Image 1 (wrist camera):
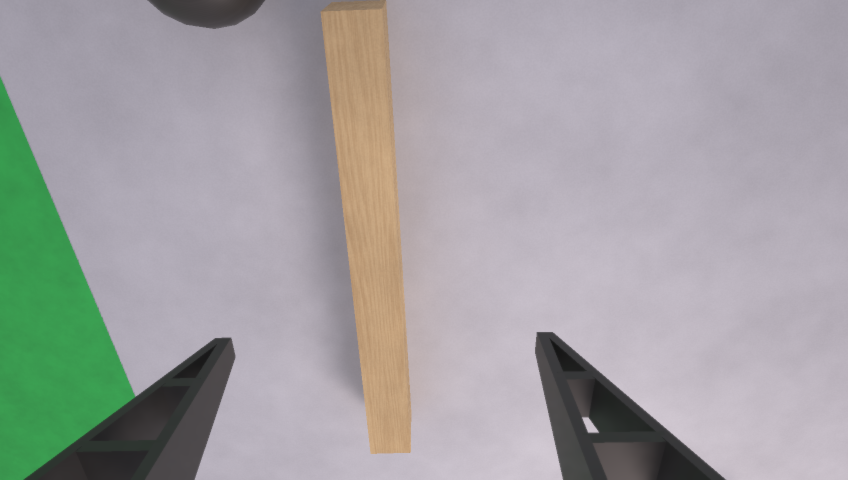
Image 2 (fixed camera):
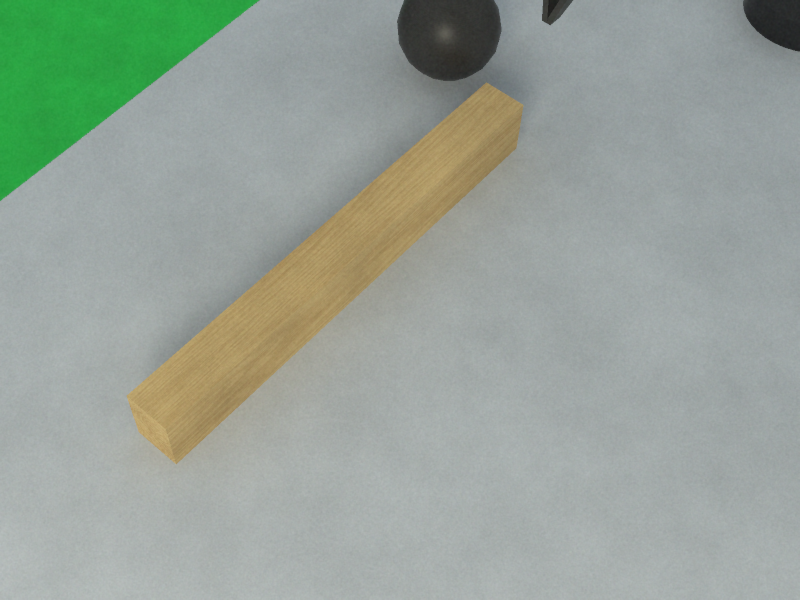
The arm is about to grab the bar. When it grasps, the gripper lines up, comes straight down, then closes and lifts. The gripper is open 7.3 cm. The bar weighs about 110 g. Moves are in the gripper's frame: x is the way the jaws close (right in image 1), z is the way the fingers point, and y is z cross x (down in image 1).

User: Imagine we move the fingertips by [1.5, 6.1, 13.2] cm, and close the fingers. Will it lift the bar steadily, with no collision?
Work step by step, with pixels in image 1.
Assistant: Open fingertips: [361, 273] and [508, 271]
Their height above the table: 2.3 cm
Way in: a finger hits the bar at [352, 288].
Answer: No.

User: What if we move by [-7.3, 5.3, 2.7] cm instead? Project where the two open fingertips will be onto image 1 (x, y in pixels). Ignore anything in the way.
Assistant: [60, 425] and [283, 421]

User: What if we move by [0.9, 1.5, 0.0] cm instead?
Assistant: [279, 392] and [567, 387]

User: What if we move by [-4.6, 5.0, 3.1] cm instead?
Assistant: [145, 408] and [366, 404]

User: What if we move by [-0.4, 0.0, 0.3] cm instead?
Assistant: [220, 340] and [516, 334]

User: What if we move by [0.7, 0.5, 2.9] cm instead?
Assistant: [287, 297] and [539, 293]

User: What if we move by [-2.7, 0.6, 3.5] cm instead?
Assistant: [181, 289] and [424, 285]
